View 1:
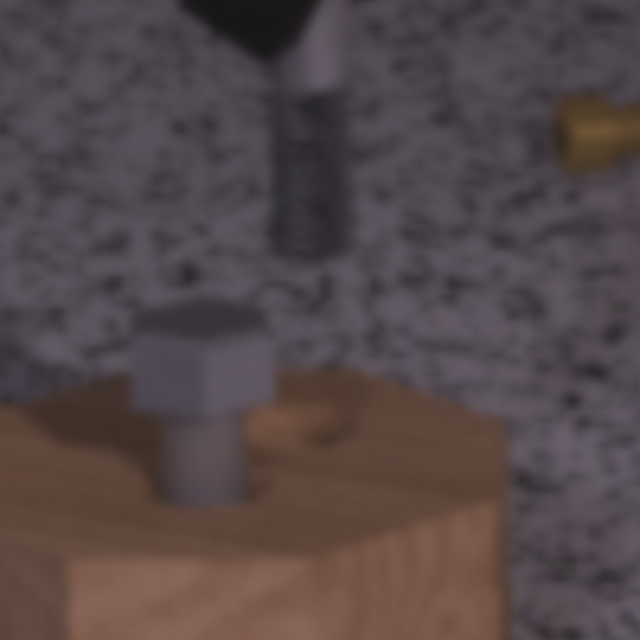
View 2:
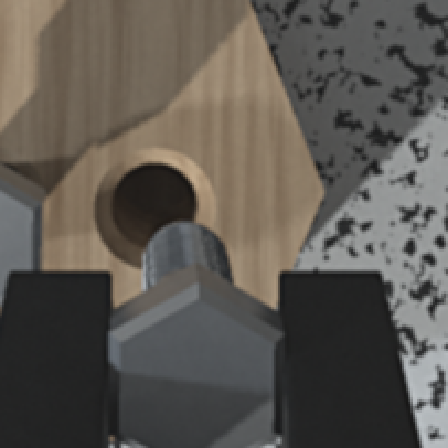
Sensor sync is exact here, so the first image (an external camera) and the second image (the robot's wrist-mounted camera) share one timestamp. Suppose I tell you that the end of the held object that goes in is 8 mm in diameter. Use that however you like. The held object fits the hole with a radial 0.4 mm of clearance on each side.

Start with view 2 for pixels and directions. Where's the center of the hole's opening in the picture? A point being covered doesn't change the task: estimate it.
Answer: [154, 209]
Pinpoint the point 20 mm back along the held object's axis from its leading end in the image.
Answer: [191, 326]
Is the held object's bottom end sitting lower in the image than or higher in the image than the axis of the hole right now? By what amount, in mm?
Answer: lower, 2 mm
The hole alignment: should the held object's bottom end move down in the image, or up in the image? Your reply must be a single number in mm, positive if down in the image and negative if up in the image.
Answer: -2
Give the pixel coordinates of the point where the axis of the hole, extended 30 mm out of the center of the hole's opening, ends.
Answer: [156, 288]
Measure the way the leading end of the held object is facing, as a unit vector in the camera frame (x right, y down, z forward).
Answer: [-0.03, 0.03, 1.00]
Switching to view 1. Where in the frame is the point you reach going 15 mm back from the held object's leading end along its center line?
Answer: [309, 97]
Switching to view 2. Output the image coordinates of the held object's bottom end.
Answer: [186, 263]
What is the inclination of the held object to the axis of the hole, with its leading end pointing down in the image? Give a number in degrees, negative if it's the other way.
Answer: 0.0
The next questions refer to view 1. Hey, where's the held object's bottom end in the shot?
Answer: [314, 256]
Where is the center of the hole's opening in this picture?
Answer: [290, 426]
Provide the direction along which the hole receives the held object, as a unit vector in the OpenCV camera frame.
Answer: [0.02, 0.98, 0.19]
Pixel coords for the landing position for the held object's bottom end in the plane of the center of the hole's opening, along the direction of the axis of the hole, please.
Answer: [318, 419]
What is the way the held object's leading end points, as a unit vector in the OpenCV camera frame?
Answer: [0.02, 0.98, 0.19]
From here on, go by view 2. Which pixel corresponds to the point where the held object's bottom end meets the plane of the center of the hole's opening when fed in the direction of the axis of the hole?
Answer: [182, 224]
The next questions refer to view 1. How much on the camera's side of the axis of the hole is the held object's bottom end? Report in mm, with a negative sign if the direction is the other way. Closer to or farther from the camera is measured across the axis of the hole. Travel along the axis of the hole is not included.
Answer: -2
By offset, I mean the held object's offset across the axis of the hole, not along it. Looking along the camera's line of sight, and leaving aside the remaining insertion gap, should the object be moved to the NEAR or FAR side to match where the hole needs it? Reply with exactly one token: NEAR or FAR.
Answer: NEAR
